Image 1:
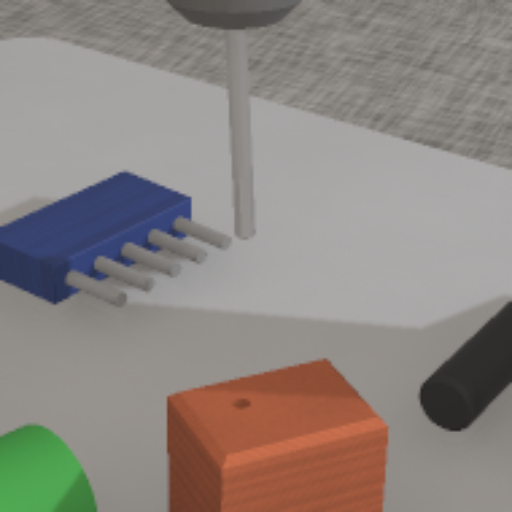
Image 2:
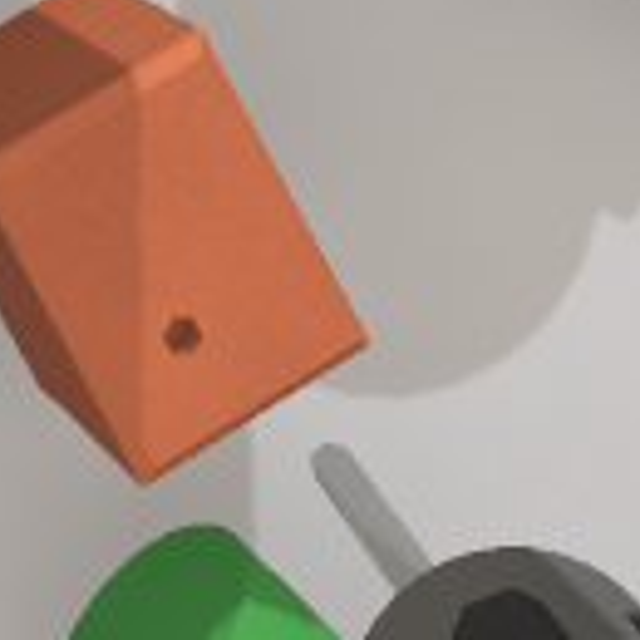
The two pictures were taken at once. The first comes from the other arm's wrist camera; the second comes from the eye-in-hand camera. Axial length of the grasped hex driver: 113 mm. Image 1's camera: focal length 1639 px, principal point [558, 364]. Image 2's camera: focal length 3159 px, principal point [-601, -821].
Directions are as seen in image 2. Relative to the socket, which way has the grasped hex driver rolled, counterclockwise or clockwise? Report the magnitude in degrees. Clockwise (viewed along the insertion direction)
Hard to tell from this view: somewhere between 36° clockwise and 5° clockwise. A closer look or another angle would help.
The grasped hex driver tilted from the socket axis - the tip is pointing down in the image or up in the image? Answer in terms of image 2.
Up
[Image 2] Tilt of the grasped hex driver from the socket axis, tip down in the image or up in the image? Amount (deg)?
Up, 4°
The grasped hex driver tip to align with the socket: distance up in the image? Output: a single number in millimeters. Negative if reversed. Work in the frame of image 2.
-0.2
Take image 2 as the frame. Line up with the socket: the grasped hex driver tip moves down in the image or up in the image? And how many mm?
Down, 0.2 mm
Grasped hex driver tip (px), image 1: [245, 236]
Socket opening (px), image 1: [241, 403]
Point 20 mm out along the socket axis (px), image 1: [242, 294]
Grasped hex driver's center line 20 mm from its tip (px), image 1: [239, 107]
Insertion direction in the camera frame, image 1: [-0.12, 0.84, 0.53]
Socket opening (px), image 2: [183, 337]
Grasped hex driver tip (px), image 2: [330, 461]
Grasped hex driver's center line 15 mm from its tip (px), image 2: [398, 556]
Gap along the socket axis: 29.7 mm
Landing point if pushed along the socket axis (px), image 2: [174, 334]
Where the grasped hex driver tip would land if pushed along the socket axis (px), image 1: [242, 401]
